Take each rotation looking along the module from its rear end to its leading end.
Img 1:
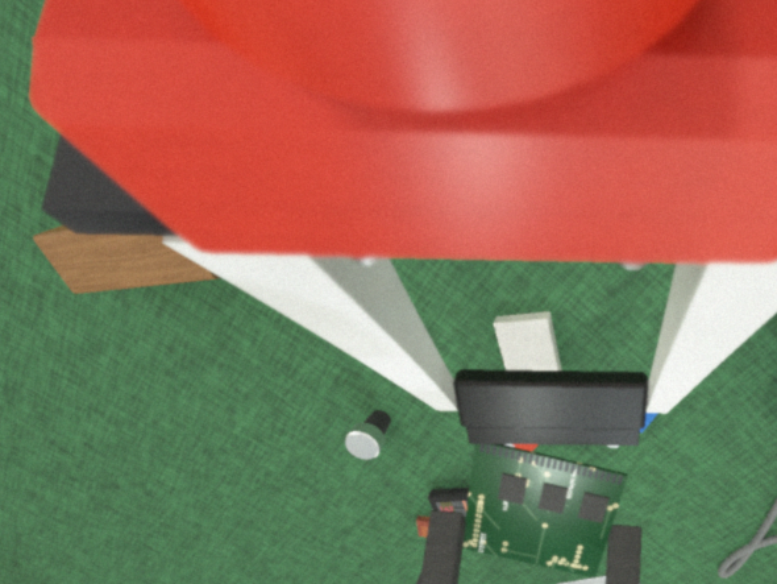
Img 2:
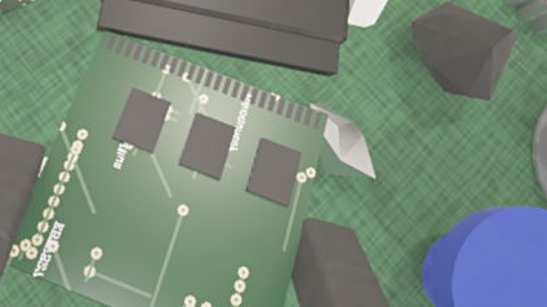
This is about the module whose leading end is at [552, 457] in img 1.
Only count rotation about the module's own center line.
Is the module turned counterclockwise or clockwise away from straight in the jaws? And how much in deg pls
counterclockwise, 5°
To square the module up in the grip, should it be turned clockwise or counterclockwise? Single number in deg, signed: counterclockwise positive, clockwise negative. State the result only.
-5
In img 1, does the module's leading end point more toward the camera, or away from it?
toward
